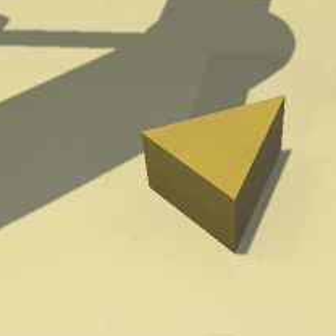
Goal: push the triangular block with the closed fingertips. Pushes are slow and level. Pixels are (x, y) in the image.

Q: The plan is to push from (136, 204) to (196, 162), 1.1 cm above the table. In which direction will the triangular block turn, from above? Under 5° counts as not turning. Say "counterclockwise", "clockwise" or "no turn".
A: clockwise
